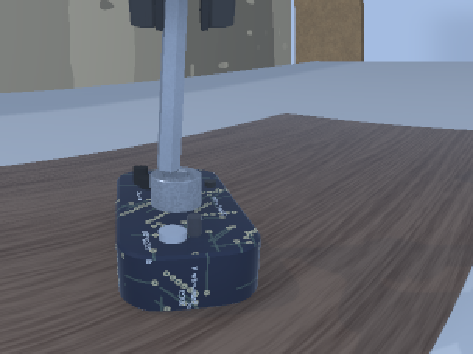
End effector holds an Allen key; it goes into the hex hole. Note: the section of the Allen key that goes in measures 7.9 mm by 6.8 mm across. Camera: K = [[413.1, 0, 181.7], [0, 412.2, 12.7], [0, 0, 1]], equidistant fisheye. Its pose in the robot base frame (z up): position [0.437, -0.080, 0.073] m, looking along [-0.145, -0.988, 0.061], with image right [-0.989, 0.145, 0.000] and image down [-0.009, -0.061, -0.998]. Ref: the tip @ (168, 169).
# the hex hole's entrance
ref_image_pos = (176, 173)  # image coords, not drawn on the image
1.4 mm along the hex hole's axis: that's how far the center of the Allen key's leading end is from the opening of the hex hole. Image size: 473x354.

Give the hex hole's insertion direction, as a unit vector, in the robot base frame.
[0.00, 0.00, -1.00]
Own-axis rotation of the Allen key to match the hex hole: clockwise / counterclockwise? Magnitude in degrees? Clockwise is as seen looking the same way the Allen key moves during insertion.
Can't tell exactly from this view: probably between 32 deg clockwise and 2 deg clockwise. A closer look or another angle would help.
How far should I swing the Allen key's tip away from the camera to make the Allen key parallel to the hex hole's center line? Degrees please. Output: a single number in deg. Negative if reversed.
-2
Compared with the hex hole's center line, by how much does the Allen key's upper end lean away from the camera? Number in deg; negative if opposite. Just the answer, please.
-2
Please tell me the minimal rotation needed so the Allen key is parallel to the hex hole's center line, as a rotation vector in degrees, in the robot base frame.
[2, 2, 0]
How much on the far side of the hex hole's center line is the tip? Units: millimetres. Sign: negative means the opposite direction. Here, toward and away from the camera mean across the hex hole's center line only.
0.3
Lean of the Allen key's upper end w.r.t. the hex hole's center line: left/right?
Right
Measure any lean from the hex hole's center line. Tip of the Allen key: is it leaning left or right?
Left.
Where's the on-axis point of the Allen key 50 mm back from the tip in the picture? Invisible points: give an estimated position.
(174, 15)
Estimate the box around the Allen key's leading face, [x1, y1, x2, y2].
[158, 166, 178, 172]
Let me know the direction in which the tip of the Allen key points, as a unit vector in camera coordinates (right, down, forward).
[-0.04, 1.00, -0.03]
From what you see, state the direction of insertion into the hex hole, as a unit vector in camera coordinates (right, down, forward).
[0.00, 1.00, -0.06]
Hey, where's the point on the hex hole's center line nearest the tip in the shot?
(176, 169)
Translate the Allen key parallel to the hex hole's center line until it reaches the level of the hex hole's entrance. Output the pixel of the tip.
(168, 173)
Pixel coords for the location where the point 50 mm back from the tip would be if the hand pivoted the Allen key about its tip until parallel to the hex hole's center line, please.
(168, 15)
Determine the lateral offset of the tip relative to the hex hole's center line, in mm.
2.4 mm
